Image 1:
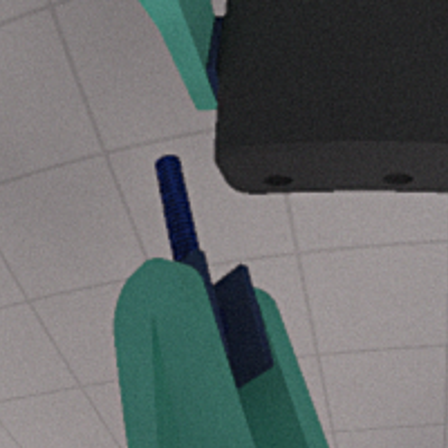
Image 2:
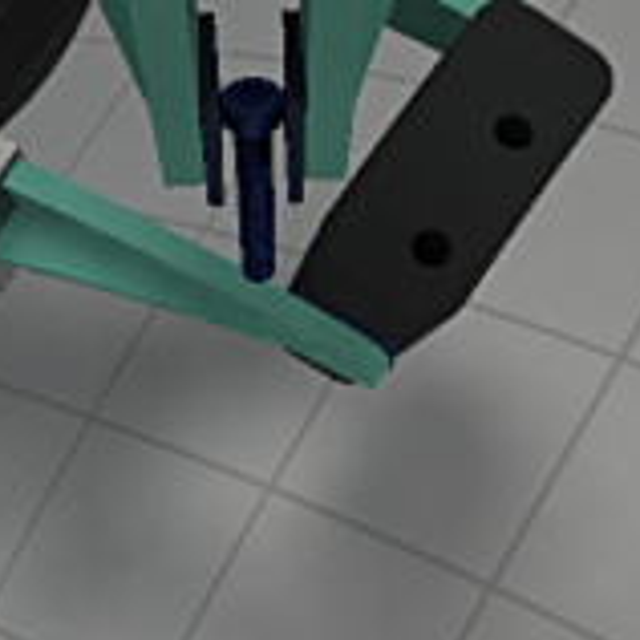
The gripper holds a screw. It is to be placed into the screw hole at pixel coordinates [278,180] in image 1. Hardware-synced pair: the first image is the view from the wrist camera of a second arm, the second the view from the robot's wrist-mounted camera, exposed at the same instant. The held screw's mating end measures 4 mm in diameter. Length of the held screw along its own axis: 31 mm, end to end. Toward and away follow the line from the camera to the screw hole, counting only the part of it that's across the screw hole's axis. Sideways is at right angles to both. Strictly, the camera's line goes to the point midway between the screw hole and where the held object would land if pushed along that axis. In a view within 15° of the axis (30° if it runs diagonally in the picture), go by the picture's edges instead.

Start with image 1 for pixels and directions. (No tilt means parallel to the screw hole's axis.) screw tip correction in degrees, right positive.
12

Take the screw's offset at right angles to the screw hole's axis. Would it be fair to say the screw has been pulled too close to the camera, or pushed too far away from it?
pulled

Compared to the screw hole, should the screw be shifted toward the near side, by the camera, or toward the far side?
Toward the far side, 12 mm.

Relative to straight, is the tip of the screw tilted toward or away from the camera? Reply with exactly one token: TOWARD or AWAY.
AWAY

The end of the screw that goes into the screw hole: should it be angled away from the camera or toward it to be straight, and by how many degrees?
Toward the camera, 20°

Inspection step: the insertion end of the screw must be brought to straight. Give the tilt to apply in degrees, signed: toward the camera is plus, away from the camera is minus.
20°

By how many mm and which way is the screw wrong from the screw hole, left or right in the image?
17 mm left
